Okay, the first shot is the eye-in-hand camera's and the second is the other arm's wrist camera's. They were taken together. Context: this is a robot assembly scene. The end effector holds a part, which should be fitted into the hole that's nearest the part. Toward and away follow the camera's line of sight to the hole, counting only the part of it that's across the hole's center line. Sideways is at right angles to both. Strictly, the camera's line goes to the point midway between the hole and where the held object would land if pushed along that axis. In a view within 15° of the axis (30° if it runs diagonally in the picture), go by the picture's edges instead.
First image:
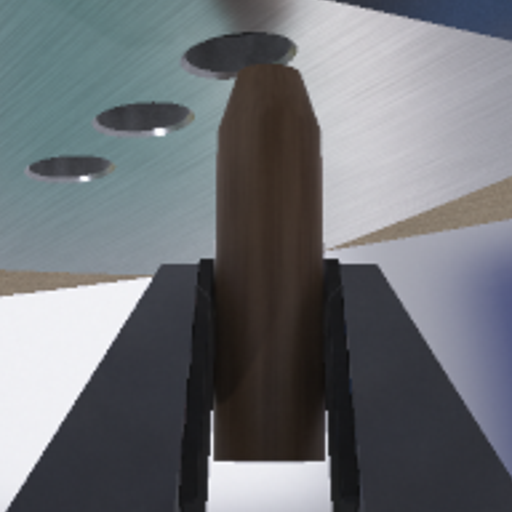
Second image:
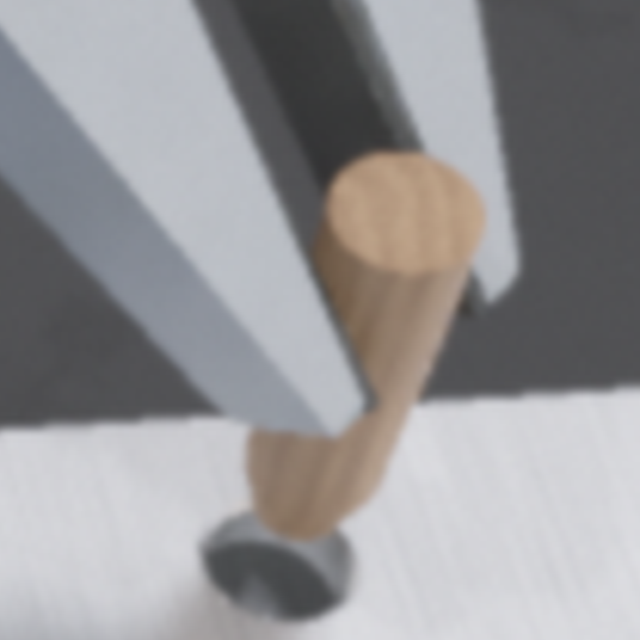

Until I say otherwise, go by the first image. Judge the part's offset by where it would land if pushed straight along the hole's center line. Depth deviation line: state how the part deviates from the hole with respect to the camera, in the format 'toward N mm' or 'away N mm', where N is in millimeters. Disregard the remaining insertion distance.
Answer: toward 1.4 mm
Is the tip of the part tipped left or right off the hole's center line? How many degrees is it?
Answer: Right, 7.1°
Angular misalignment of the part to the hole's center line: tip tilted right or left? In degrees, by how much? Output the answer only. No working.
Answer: Right, 7.1°
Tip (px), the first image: (269,75)
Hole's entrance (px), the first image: (239,56)
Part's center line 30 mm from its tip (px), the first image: (269,378)
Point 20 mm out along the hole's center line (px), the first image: (262,247)
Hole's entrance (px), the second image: (279,560)
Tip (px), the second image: (296,506)
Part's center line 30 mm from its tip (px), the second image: (382,278)
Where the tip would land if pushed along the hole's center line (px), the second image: (286,529)
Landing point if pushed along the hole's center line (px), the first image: (265,48)
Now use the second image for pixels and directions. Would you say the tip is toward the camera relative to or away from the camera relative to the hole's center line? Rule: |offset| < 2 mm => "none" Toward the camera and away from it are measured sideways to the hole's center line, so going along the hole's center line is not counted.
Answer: Away
